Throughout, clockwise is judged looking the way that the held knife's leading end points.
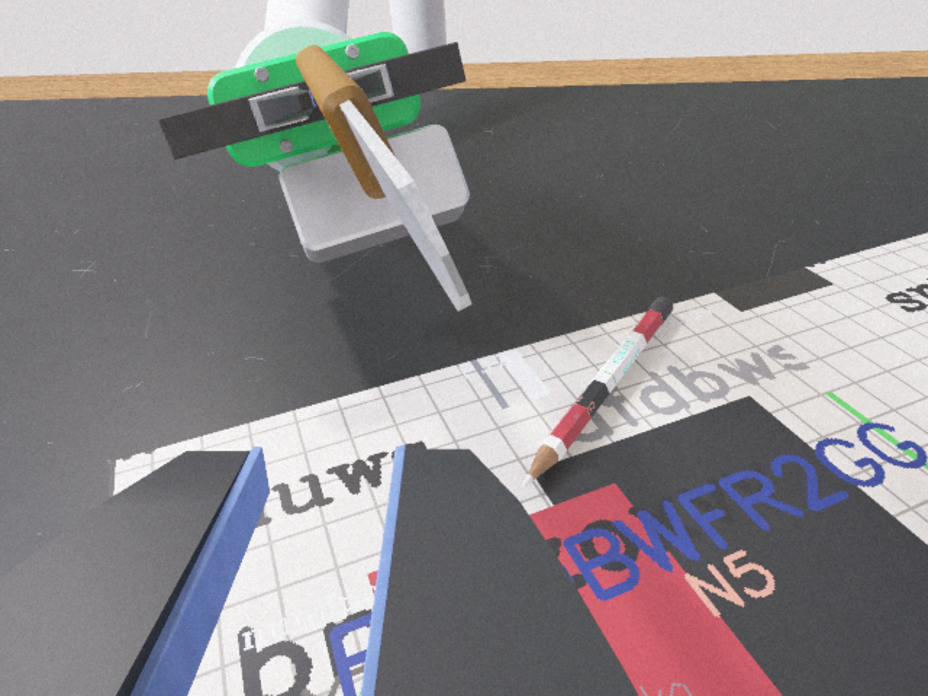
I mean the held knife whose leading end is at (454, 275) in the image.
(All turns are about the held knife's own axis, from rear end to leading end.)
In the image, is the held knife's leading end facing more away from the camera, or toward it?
toward
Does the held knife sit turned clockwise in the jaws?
yes
